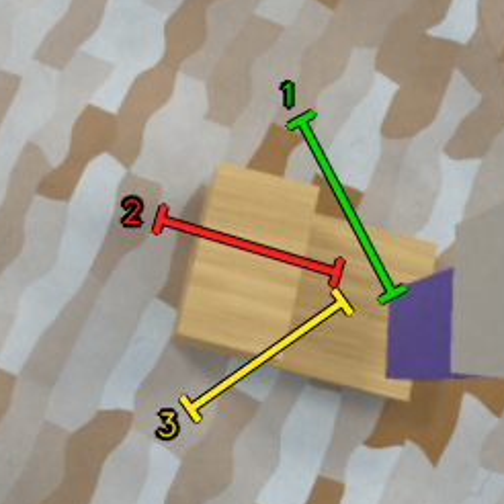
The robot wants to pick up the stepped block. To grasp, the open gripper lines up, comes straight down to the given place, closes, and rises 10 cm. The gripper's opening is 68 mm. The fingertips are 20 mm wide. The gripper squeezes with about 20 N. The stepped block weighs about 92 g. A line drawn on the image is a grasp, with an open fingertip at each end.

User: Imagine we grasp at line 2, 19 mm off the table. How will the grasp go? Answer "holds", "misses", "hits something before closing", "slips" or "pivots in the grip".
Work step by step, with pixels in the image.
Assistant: Open fingertips: (160, 219) and (336, 272)
Way in: clear.
The fingers overlap it by 34 mm from their tips.
Width at the pads: 35 mm
Once gripped, the pads press on it head-on.
Weight: about 92 g
Center of mass: (272, 279), 17 mm horizontally from the middle of where it's gripped
The pads can hold that.
Answer: holds
